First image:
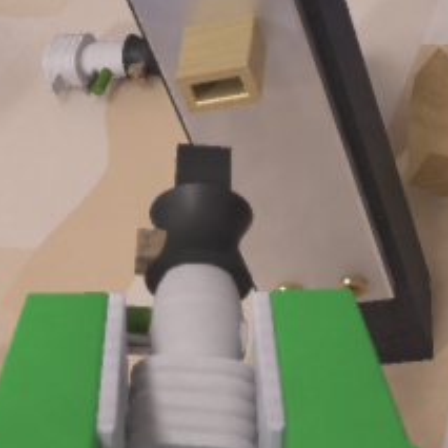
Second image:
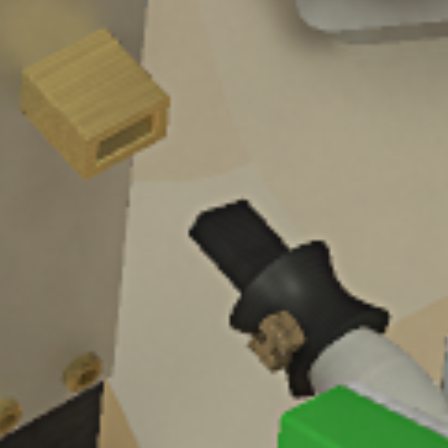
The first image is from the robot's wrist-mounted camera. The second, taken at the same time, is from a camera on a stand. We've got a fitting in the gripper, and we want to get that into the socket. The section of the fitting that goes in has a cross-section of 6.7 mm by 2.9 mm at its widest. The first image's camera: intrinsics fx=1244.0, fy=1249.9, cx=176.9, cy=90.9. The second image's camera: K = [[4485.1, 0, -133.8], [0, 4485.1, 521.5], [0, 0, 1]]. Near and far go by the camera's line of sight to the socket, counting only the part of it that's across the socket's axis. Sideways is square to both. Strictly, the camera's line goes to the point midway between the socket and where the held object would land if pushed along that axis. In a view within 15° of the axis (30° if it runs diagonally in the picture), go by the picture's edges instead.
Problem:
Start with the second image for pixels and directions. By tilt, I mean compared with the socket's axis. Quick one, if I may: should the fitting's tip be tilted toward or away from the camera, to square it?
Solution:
Away
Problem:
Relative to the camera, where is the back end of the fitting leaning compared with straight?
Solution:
Away from the camera
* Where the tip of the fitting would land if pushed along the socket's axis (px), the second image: (129, 123)
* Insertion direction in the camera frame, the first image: [0.12, -0.66, 0.74]
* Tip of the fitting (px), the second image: (215, 215)
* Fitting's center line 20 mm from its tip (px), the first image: (198, 288)
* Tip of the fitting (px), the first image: (203, 152)
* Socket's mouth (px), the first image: (218, 90)
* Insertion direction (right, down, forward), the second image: [-0.57, -0.68, 0.47]
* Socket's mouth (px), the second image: (126, 138)
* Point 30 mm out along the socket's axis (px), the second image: (313, 338)
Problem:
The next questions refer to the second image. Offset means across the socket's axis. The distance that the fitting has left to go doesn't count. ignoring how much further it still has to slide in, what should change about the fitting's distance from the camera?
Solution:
make it farther
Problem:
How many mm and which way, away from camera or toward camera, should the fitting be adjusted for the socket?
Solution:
1.9 mm away from the camera.
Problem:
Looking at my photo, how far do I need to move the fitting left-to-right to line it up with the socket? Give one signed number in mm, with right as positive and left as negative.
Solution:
-1.2 mm
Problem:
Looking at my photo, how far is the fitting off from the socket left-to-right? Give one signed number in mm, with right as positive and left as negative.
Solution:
+1.2 mm
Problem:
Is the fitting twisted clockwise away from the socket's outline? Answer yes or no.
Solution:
Yes
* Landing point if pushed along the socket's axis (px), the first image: (214, 77)
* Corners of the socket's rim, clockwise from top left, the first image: (190, 86), (239, 77), (246, 94), (197, 103)
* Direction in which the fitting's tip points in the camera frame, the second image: [-0.59, -0.72, 0.36]
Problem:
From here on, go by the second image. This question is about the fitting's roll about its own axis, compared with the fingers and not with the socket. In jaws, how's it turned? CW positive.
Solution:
+5°
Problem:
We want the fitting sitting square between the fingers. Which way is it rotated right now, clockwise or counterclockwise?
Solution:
Right now it's rotated clockwise, by 5°.
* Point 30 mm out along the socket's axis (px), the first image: (194, 263)
